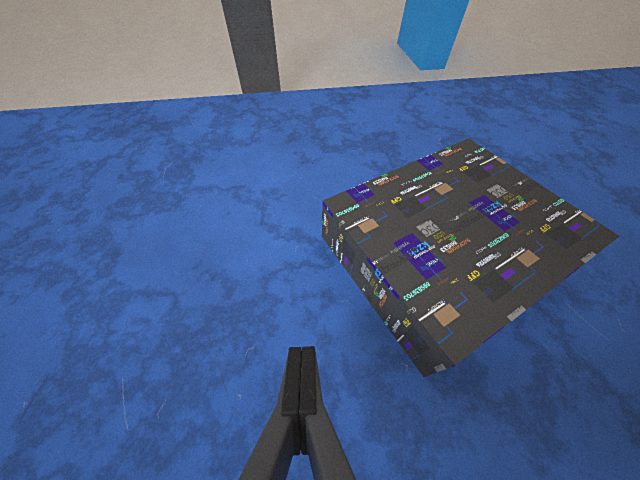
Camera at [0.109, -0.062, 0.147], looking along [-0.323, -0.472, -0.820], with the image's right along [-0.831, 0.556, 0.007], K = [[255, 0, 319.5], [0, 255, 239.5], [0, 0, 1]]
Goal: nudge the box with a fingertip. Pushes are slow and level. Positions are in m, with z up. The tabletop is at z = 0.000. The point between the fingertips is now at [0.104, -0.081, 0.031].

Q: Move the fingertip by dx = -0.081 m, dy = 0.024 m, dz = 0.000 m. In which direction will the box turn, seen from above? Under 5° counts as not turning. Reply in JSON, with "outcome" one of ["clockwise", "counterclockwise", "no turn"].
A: {"outcome": "counterclockwise"}

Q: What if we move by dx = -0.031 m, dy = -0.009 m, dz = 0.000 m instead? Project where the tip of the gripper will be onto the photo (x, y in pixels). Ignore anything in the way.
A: [348, 305]
